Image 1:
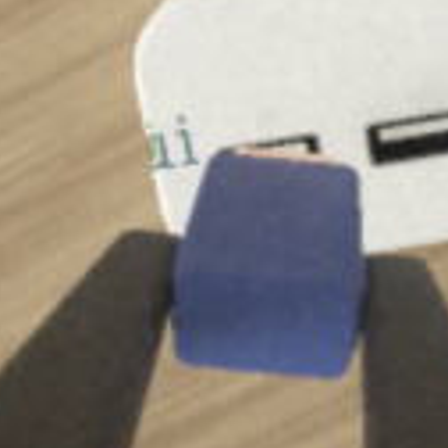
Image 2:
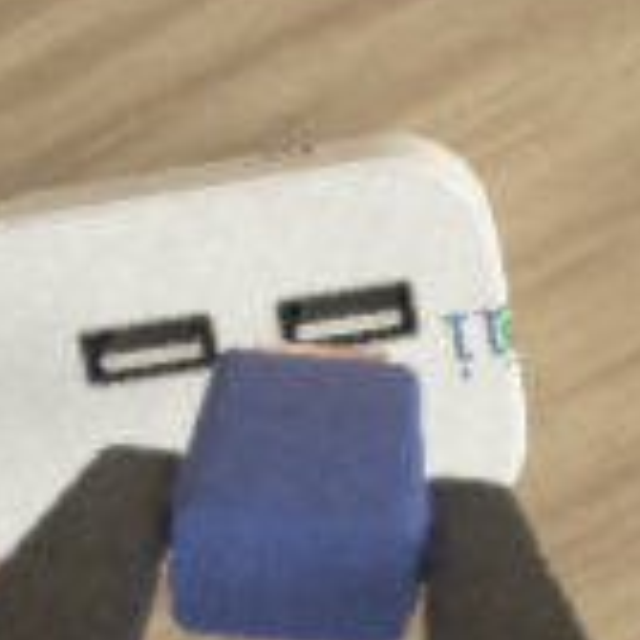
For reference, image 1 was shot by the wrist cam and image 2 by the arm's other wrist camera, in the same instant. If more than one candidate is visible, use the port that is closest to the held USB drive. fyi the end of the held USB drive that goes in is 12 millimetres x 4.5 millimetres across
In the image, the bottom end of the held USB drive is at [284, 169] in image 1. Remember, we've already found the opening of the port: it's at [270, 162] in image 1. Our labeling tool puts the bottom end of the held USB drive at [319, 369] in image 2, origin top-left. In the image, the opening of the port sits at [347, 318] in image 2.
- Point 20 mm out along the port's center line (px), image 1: [261, 212]
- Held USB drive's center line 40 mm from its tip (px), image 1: [268, 292]
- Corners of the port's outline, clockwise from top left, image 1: [216, 150], [316, 134], [323, 174], [224, 190]
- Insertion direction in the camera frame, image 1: [-0.02, -0.16, 0.99]
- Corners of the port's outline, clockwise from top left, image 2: [274, 302], [409, 280], [419, 334], [285, 356]
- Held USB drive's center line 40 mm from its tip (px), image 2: [297, 534]
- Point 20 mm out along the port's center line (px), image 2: [341, 380]
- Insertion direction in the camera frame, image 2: [-0.02, -0.16, 0.99]
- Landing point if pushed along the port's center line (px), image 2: [323, 339]
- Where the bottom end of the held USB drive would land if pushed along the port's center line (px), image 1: [287, 146]
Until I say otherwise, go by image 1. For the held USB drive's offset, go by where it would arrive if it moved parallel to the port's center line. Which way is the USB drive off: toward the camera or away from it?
Toward the camera, 2.4 mm.
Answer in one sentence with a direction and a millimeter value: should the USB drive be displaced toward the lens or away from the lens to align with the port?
It should be displaced 2.4 mm away from the lens.
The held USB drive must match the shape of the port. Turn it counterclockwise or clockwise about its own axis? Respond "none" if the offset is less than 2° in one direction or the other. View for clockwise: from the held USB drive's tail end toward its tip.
Counterclockwise
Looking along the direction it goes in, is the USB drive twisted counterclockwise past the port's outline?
No.
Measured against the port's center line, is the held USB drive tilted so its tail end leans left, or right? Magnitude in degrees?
0°
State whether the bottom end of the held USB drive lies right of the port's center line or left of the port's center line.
Right
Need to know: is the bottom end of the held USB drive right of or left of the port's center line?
Right
